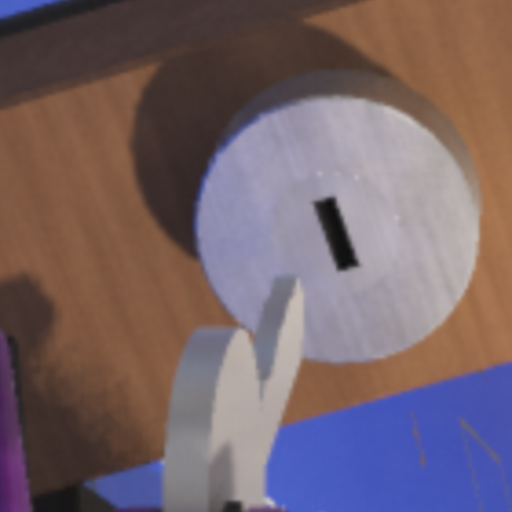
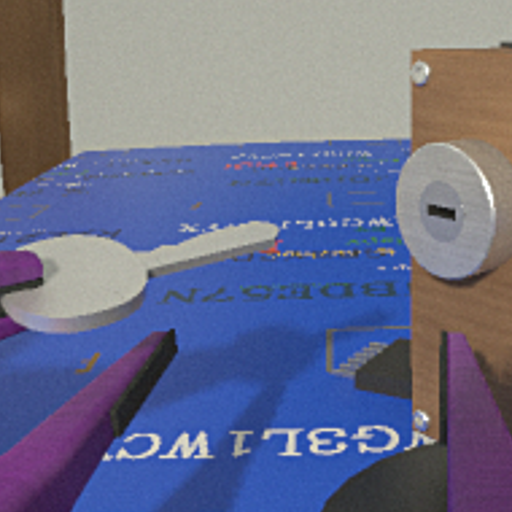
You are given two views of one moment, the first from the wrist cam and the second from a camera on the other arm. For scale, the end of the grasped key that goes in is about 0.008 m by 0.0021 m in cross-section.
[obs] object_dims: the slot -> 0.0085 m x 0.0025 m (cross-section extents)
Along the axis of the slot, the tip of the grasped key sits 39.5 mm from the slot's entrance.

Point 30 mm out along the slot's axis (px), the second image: (335, 235)
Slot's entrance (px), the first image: (336, 234)

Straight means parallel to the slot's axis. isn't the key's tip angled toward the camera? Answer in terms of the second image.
yes

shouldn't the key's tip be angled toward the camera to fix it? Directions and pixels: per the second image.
no

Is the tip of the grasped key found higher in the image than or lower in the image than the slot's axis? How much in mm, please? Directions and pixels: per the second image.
3.5 mm higher
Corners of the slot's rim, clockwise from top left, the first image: (312, 202), (334, 195), (360, 265), (337, 272)
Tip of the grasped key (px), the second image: (275, 230)
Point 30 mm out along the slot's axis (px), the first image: (312, 339)
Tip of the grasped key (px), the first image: (292, 304)
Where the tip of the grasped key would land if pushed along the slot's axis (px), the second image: (418, 201)

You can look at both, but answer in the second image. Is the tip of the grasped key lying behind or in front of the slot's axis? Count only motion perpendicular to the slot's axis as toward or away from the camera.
Behind

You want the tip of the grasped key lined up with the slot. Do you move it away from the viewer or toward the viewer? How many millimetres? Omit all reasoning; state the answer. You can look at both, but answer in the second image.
6.5 mm toward
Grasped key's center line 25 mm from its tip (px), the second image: (163, 257)
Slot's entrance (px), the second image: (441, 212)
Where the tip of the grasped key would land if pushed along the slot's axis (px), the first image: (326, 170)

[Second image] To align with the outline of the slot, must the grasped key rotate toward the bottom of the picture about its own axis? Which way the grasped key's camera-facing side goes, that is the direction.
No
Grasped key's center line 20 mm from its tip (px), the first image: (261, 388)
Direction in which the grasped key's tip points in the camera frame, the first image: [0.01, -0.39, 0.92]

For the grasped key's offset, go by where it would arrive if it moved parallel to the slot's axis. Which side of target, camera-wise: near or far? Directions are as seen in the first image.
Near.

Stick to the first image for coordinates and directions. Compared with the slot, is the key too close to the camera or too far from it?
Too close
